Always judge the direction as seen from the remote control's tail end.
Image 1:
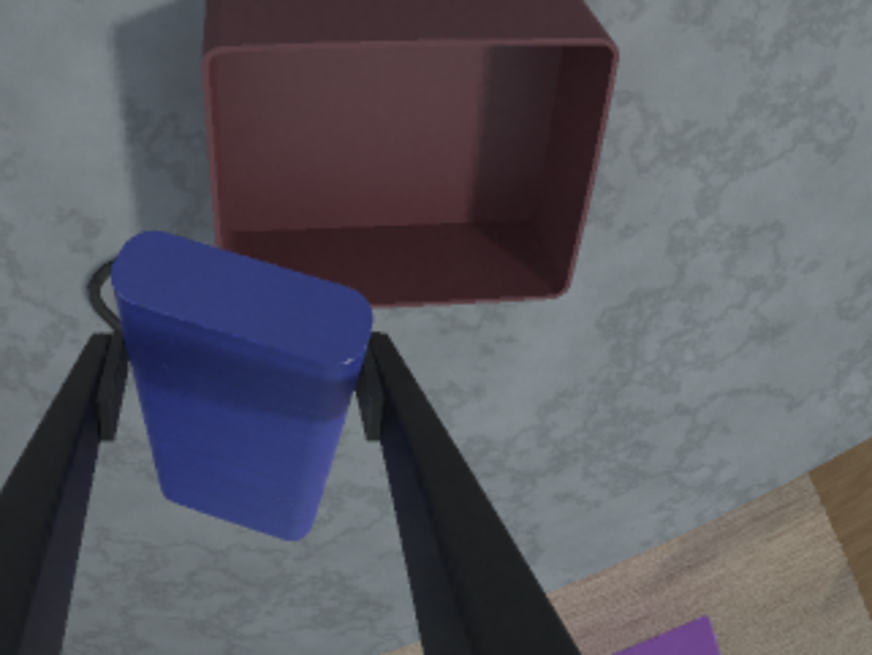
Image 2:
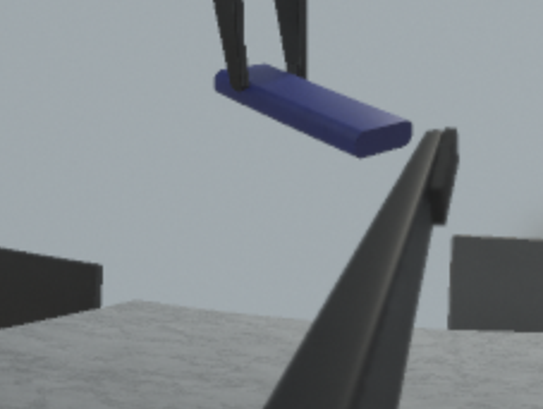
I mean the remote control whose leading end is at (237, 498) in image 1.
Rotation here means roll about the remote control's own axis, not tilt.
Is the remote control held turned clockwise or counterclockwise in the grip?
clockwise
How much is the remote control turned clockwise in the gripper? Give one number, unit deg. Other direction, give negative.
20
